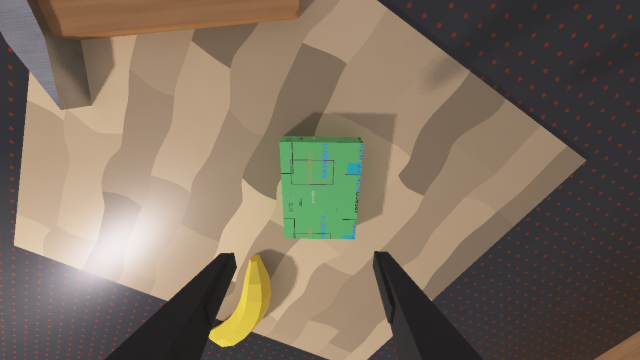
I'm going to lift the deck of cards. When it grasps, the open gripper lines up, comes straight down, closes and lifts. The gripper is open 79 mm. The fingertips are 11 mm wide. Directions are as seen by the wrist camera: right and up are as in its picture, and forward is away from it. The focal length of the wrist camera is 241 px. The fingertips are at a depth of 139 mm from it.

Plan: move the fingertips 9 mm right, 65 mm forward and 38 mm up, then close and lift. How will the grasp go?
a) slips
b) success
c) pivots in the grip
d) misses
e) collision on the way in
b

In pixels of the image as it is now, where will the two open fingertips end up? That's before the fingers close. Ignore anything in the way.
(273, 189) and (367, 188)

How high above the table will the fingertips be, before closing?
9 mm

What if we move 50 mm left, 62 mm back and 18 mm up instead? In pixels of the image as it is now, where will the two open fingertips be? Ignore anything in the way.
(9, 268) and (258, 265)

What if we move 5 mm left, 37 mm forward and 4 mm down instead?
(247, 248) and (355, 247)

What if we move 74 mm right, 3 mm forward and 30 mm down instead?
(363, 309) and (497, 307)

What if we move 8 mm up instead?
(235, 245) and (373, 243)
